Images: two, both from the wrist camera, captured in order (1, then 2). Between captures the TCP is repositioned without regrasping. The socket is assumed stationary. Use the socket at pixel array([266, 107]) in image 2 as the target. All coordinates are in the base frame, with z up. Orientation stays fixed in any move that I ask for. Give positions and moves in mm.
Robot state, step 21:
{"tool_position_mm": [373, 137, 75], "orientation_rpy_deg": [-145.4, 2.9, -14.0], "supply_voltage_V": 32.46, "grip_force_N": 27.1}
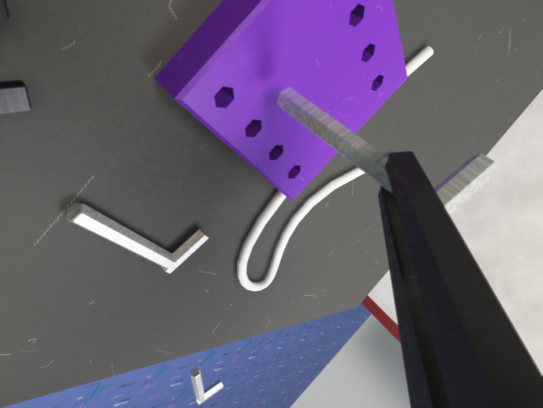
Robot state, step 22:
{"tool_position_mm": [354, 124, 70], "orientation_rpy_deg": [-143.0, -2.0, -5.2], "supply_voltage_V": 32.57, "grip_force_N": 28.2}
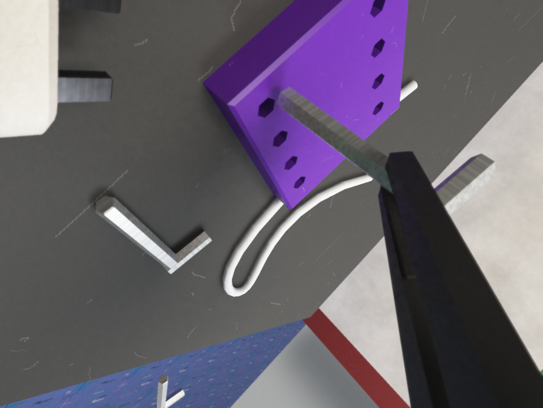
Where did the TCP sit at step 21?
[373, 137, 75]
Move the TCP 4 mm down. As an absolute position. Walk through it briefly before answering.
Now at [354, 124, 70]
Move by [0, 0, -4]
x: 354 + 0 = 354
y: 124 + 0 = 124
z: 70 - 4 = 66
So: [354, 124, 66]
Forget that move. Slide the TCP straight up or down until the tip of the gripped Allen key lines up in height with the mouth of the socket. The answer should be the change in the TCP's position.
[0, 0, -5]
